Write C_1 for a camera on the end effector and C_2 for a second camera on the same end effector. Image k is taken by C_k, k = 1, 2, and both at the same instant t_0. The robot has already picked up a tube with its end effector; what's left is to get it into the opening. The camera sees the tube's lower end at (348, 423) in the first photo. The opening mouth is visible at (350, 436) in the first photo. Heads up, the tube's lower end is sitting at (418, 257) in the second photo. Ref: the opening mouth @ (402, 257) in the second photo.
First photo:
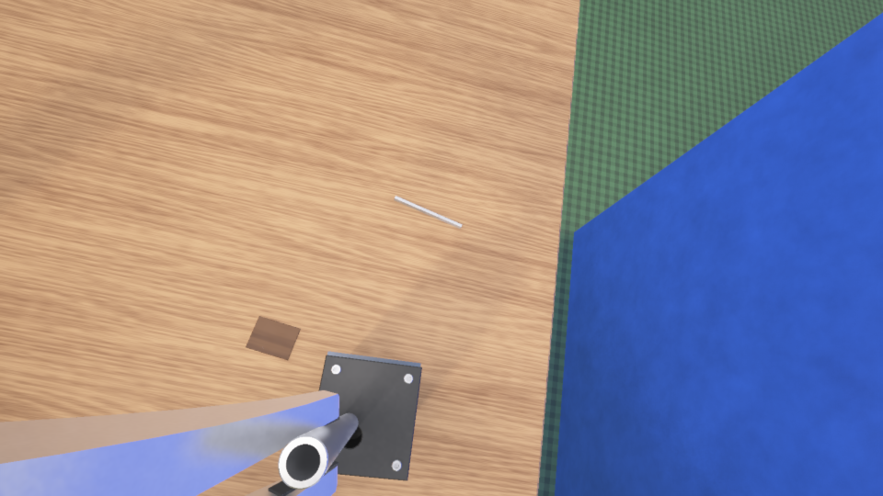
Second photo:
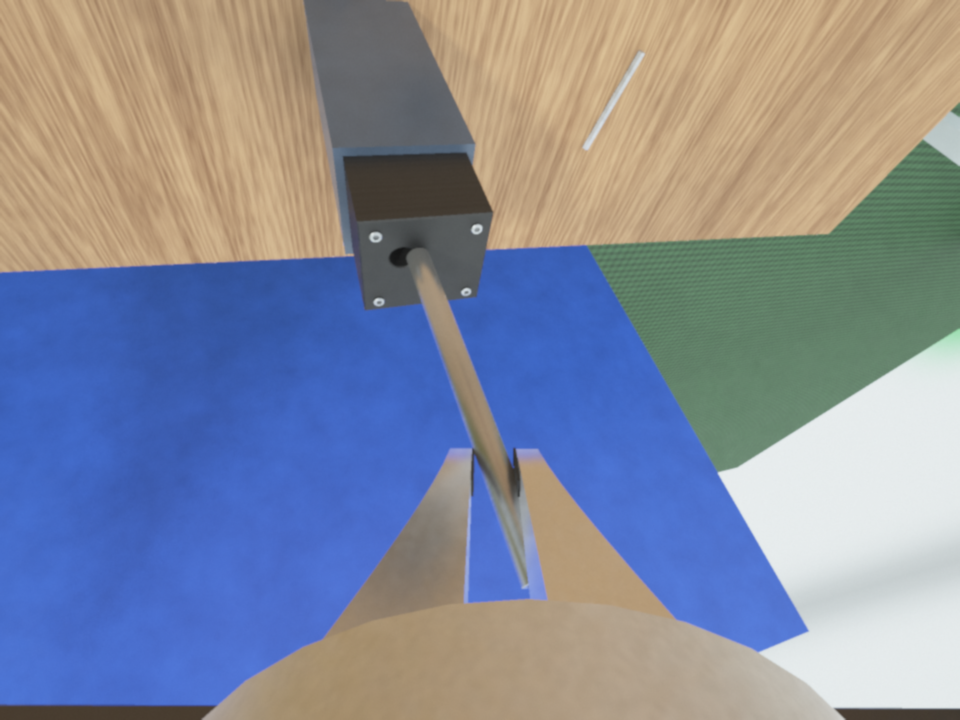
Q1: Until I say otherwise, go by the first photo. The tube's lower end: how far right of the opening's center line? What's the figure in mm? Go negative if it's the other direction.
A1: -1.2

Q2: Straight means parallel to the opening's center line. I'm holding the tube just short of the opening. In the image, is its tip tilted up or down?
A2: Down

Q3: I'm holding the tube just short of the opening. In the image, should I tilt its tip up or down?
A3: Up

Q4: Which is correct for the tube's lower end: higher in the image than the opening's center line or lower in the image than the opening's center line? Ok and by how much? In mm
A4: higher, 5.1 mm

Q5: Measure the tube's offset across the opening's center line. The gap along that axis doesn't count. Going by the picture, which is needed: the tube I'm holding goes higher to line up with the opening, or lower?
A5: lower

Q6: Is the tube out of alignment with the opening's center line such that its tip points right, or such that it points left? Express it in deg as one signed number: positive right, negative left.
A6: +1
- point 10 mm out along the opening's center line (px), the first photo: (349, 440)
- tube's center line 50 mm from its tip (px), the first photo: (336, 433)
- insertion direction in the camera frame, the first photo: [-0.16, 0.30, 0.94]
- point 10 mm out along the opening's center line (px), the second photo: (408, 278)
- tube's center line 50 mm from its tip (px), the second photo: (461, 373)
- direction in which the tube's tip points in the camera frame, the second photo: [-0.32, -0.79, 0.53]
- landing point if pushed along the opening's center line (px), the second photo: (416, 252)
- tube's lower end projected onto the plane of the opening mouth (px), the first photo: (348, 423)
